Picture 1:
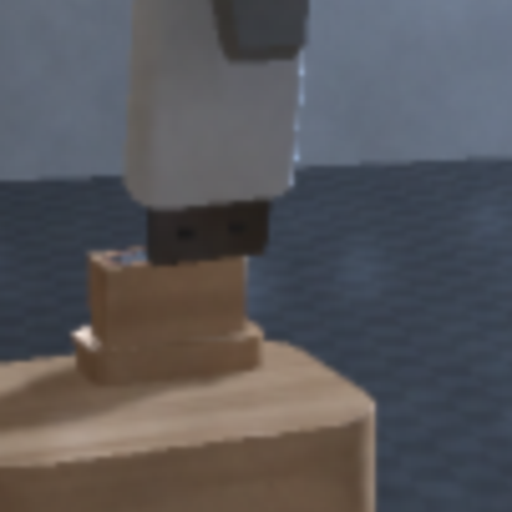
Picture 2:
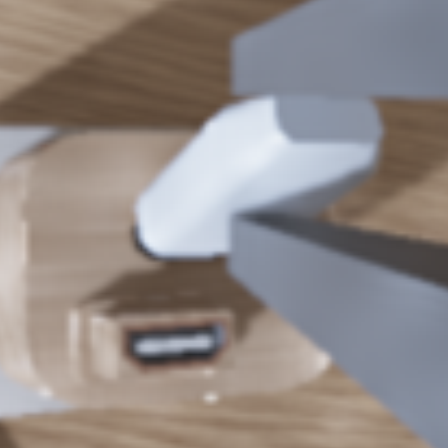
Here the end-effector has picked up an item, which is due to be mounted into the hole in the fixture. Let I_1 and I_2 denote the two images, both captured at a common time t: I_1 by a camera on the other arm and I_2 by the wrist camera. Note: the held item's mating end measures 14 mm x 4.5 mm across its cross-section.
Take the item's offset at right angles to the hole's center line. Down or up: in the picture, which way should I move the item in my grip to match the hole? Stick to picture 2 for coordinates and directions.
down
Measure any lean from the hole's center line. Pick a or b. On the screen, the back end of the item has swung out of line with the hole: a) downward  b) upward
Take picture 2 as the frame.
b
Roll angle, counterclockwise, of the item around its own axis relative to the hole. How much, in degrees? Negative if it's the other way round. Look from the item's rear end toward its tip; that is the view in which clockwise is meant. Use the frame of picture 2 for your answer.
-1
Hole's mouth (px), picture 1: [166, 253]
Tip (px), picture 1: [203, 252]
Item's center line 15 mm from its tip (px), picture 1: [211, 140]
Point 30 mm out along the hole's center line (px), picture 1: [158, 12]
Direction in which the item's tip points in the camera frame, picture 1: [-0.06, 0.89, 0.45]
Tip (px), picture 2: [180, 244]
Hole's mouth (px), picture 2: [176, 345]
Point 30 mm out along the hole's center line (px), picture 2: [283, 365]
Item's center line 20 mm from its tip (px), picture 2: [243, 190]
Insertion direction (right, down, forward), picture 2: [-0.35, 0.11, 0.93]
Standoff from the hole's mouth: 3.2 mm
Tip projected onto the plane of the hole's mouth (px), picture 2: [171, 244]
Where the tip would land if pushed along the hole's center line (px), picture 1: [204, 278]
